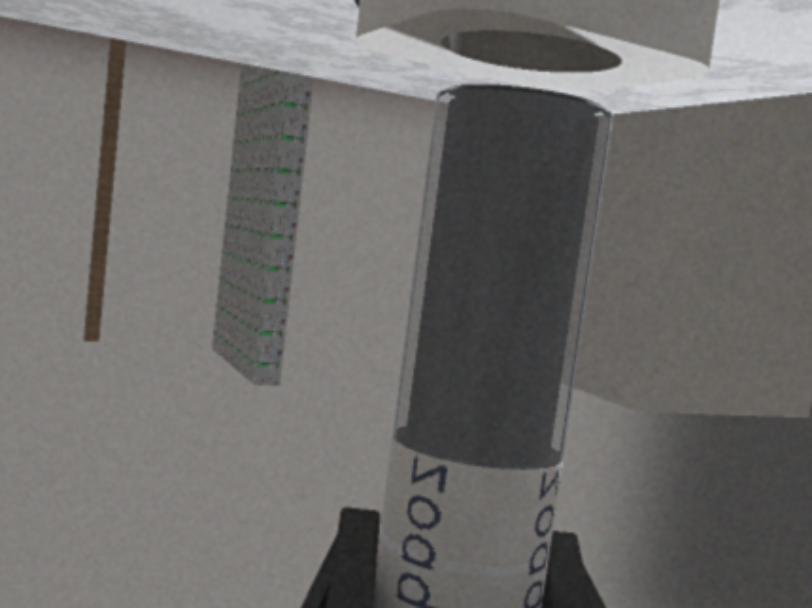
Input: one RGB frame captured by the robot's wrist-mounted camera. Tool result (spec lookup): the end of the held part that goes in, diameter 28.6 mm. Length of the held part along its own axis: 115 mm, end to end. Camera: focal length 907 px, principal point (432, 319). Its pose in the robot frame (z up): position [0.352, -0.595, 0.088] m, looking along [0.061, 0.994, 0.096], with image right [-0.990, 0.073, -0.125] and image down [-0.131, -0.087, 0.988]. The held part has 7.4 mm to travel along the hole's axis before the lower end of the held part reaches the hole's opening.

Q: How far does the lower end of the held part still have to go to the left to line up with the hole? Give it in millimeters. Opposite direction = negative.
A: 0
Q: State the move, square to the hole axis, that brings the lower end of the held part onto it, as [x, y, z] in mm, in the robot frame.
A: [0.0, 0.0, 0.0]
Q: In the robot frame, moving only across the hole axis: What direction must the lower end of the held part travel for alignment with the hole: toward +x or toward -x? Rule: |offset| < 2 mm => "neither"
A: neither
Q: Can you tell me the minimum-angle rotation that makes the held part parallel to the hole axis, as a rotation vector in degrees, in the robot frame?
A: [0, 0, 0]
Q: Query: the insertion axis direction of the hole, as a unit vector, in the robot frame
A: [0.00, 0.00, -1.00]
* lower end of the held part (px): (524, 100)
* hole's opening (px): (530, 53)
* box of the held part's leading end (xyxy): [446, 83, 605, 114]
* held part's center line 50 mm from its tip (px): (483, 403)
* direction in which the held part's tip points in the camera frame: [0.13, -0.99, -0.10]
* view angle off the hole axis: 79°
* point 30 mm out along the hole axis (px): (506, 239)
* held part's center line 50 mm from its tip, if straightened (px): (484, 403)
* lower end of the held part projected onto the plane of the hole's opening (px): (531, 53)
